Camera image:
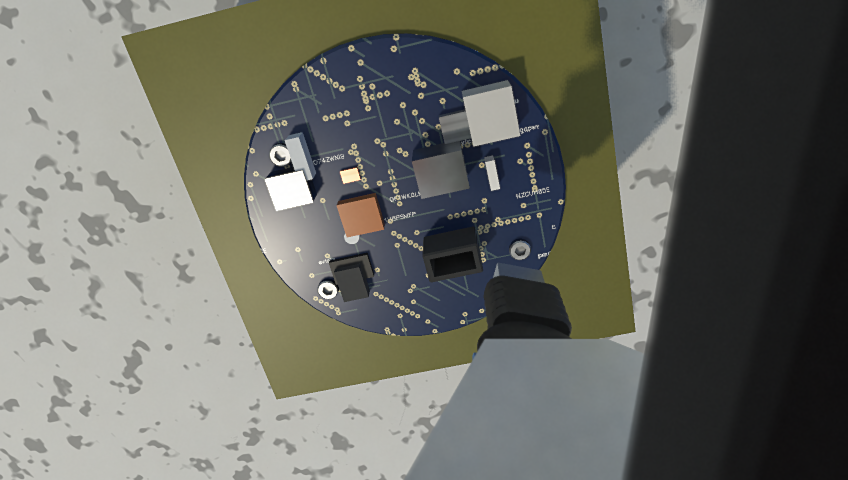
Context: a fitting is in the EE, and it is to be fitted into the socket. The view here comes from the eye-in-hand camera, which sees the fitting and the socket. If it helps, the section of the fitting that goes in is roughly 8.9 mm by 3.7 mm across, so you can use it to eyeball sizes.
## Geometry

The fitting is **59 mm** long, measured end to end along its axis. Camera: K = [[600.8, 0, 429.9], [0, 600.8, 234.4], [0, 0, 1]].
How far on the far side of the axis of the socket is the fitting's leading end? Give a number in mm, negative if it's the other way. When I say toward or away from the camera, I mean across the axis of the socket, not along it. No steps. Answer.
-4
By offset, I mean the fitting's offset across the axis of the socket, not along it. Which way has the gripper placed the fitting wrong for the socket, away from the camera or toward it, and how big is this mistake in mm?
Toward the camera, 4 mm.
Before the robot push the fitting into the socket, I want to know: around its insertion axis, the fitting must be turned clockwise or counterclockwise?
Counterclockwise
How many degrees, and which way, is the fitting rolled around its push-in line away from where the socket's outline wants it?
24° clockwise.
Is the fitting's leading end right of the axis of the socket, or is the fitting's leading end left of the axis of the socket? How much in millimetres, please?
Right, 13 mm
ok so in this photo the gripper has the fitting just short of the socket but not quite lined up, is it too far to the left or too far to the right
too far to the right
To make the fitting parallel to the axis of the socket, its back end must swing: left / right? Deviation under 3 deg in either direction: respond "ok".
ok
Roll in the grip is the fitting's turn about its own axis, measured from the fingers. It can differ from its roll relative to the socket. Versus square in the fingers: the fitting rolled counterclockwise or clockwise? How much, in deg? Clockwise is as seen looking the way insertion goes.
Clockwise, 11 deg
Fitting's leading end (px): (516, 273)
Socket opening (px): (453, 264)
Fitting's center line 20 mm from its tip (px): (530, 330)
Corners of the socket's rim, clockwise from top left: (429, 259), (472, 250), (476, 268), (434, 277)
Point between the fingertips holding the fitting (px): (541, 394)
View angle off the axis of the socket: 27 deg
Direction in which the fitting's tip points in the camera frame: [0.02, -0.41, 0.91]
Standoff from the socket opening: 16 mm
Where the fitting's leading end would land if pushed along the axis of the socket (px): (507, 239)
